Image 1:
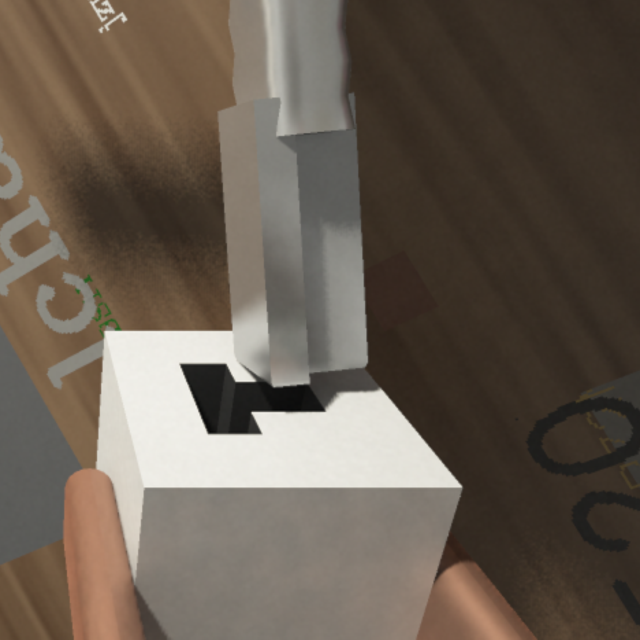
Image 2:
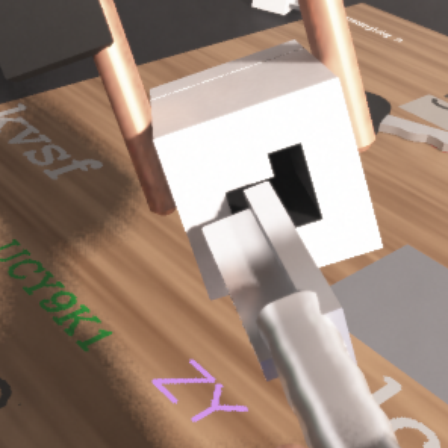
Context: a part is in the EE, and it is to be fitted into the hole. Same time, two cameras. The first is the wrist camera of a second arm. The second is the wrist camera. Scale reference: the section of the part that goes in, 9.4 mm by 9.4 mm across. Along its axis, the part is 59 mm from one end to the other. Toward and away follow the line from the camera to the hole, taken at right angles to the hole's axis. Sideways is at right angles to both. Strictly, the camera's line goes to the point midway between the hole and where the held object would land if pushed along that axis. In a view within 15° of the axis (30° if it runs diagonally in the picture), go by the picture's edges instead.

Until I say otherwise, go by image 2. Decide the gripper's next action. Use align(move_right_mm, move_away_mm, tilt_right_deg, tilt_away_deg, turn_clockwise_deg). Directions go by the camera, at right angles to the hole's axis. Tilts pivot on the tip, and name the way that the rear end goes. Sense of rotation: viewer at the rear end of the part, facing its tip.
align(4.7, -1.2, -5, -18, 2)
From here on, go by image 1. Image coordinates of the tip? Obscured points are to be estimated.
[305, 368]
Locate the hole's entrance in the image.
[254, 396]
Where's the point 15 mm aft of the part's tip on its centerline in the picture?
[295, 195]
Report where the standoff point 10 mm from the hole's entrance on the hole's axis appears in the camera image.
[270, 292]
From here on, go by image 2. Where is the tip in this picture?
[240, 222]
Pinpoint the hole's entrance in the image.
[271, 194]
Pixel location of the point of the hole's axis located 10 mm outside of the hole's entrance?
[284, 224]
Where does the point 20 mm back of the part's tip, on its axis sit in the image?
[296, 334]
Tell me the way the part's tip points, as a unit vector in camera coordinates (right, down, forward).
[-0.20, -0.58, 0.79]
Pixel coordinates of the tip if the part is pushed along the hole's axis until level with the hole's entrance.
[238, 216]
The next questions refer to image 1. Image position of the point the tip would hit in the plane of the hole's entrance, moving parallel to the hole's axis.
[301, 386]
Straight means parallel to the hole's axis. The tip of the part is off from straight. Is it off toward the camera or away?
toward
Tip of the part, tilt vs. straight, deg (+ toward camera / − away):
14°
